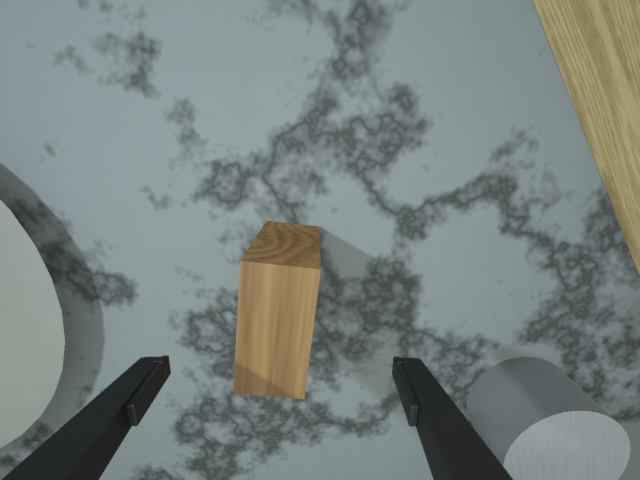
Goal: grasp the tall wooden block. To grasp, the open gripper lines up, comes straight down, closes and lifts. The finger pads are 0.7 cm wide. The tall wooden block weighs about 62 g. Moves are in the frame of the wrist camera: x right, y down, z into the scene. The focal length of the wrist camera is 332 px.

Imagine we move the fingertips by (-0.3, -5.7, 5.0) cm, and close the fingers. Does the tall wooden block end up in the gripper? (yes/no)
no

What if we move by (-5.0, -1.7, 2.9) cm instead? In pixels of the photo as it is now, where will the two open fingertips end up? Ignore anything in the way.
(82, 299) and (259, 300)

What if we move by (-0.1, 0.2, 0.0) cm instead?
(167, 370) and (389, 370)
